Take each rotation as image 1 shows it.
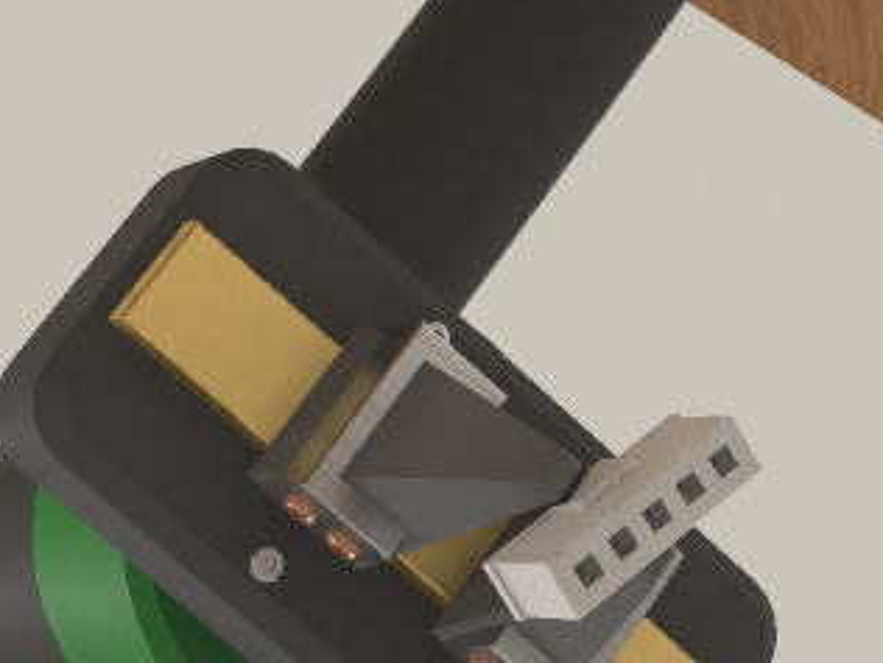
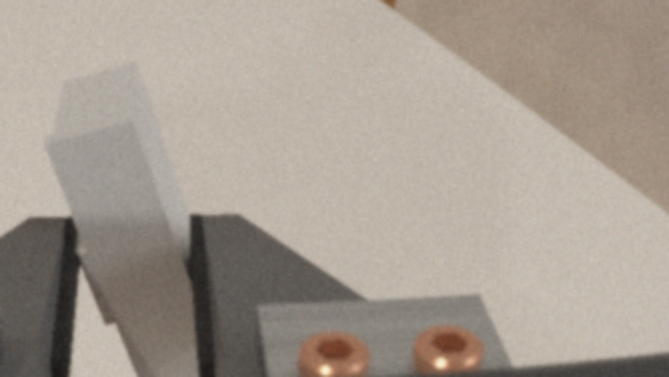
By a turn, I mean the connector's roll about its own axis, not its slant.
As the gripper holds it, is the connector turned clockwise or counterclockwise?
clockwise
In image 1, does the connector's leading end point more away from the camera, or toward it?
toward
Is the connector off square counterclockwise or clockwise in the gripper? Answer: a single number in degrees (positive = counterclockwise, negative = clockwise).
-17
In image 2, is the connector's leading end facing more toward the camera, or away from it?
away
